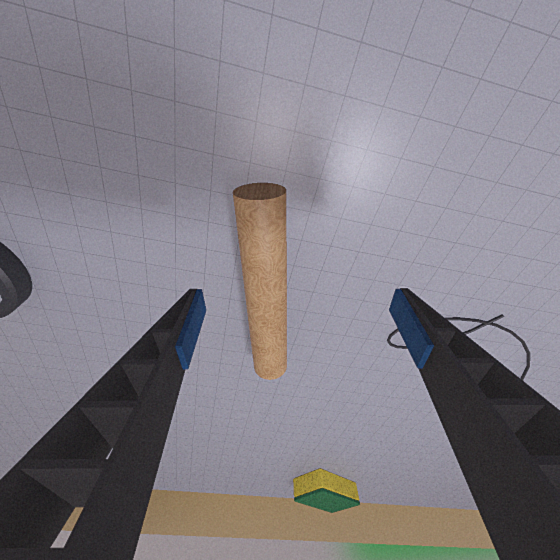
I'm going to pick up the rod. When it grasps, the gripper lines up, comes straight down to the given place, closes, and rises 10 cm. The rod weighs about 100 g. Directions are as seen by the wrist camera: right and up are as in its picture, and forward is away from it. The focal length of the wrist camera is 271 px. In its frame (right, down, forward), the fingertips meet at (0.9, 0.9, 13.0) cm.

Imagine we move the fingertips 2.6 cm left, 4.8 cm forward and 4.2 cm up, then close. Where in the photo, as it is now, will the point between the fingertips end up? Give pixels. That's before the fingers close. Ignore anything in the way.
(254, 229)

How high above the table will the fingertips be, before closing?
2.8 cm

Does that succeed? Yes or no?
No
